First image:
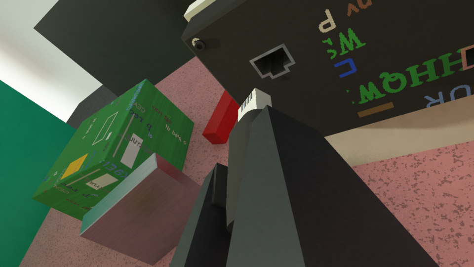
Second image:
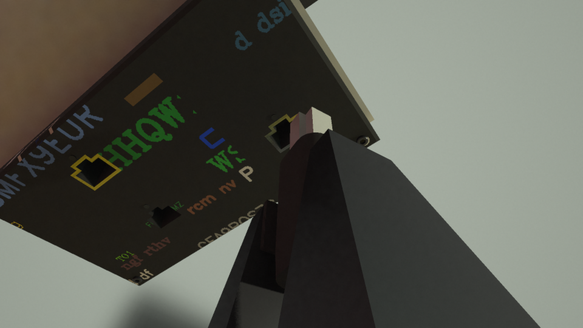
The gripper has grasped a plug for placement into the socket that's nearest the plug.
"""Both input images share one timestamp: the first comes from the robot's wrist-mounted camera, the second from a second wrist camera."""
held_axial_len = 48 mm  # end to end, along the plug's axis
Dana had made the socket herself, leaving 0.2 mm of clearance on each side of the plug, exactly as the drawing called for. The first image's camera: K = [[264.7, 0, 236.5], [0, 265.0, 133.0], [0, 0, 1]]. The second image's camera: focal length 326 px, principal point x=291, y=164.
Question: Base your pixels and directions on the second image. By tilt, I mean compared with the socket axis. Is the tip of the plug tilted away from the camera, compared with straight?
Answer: No
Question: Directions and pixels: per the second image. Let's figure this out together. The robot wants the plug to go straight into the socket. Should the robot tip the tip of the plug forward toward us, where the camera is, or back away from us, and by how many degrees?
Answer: Back away from us, 4 degrees.
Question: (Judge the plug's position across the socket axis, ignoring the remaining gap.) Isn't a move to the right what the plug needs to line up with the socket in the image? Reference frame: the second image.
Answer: No
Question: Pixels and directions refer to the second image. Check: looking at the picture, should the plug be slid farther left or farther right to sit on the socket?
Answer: Farther left
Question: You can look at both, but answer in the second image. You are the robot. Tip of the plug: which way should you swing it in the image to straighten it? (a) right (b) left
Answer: b
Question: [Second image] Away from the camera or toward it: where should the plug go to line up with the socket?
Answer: Away from it
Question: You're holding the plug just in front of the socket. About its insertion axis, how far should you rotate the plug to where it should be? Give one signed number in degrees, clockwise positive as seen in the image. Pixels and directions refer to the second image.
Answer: +24°
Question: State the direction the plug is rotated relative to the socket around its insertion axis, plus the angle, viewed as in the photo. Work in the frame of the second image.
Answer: counterclockwise, 24°
